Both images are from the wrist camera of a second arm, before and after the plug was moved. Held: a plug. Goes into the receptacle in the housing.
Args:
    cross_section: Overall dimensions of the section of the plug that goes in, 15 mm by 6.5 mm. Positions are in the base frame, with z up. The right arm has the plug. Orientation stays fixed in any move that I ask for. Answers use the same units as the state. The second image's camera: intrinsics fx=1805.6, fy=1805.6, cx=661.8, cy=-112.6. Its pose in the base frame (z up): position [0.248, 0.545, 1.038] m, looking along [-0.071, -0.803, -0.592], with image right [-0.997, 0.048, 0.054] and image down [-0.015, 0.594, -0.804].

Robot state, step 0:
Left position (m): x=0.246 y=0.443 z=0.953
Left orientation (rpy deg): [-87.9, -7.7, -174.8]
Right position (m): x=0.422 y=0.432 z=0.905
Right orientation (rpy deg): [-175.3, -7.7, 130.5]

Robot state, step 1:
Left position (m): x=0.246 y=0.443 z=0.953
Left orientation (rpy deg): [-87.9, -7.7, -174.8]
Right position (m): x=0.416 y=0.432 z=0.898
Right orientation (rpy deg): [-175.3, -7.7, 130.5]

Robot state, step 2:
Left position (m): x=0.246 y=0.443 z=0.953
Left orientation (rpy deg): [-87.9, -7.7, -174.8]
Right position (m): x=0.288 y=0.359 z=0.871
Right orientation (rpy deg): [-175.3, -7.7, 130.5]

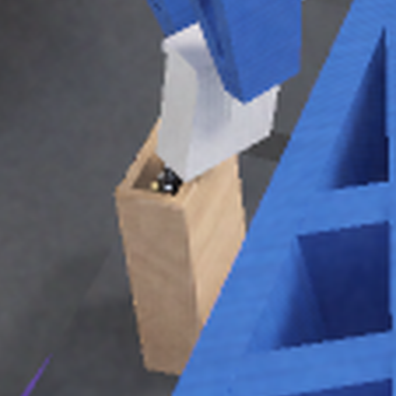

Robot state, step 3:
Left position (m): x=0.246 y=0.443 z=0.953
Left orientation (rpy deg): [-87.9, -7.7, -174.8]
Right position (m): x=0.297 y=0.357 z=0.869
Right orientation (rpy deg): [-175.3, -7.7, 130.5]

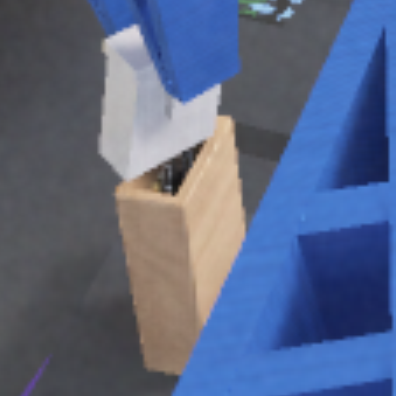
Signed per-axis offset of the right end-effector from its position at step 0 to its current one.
x=-0.125 y=-0.075 z=-0.036

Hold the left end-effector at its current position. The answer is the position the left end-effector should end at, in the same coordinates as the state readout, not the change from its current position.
x=0.246 y=0.443 z=0.953
